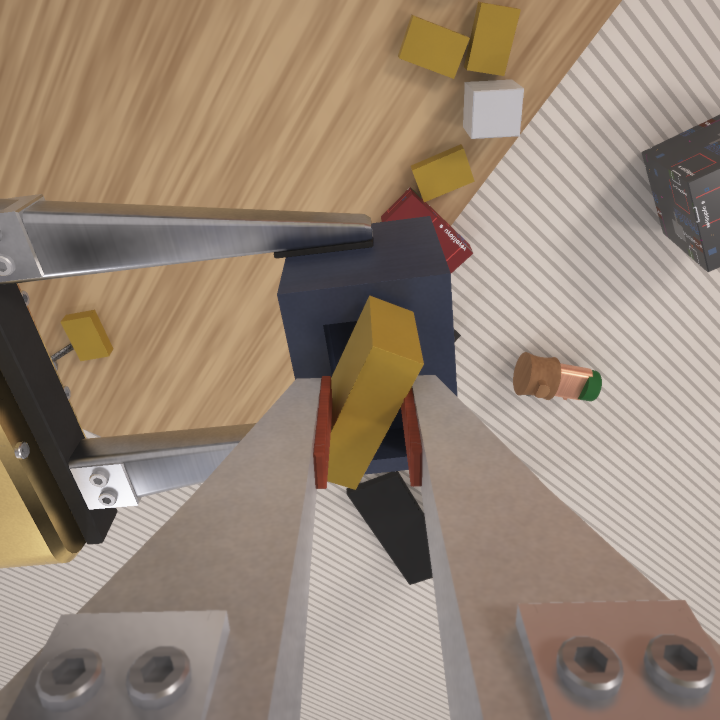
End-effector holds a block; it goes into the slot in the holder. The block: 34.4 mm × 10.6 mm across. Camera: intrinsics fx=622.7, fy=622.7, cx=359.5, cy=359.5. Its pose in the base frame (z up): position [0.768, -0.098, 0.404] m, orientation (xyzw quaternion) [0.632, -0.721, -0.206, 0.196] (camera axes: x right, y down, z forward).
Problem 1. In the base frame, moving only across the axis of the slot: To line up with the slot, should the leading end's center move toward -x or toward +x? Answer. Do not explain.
-x
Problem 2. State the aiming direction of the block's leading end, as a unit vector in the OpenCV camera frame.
[-0.01, -0.51, 0.86]
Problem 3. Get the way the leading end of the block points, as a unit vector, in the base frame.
[-0.04, 0.00, -1.00]
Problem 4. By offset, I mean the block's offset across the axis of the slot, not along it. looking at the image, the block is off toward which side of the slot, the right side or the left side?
the left side
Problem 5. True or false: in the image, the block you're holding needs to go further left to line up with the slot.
False
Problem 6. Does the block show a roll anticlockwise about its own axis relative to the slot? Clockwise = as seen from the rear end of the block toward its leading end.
No
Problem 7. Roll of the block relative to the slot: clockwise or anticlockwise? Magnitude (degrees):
30° clockwise
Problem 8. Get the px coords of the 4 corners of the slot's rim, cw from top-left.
[323, 325], [398, 315], [413, 455], [347, 462]
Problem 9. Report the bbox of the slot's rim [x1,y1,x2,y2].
[323, 315, 413, 462]
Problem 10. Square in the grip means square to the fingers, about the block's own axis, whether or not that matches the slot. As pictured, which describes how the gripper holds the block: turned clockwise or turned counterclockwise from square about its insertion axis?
It's held turned clockwise from square.
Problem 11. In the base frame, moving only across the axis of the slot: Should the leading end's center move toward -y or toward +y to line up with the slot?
-y
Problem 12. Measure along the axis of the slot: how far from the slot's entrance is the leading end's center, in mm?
2 mm
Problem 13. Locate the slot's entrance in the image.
[371, 394]
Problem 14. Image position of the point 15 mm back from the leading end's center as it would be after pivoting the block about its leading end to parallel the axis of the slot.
[362, 402]
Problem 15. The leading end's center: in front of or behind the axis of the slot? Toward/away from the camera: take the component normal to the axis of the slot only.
In front
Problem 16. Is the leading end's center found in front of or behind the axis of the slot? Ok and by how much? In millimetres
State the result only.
10 mm in front
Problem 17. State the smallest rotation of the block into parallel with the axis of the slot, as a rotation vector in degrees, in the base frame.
[0, 0, 0]
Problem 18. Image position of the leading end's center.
[361, 365]
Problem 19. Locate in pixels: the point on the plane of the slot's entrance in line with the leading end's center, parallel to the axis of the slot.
[361, 360]
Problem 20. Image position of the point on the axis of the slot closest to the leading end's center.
[371, 399]
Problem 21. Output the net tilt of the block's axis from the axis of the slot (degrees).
0
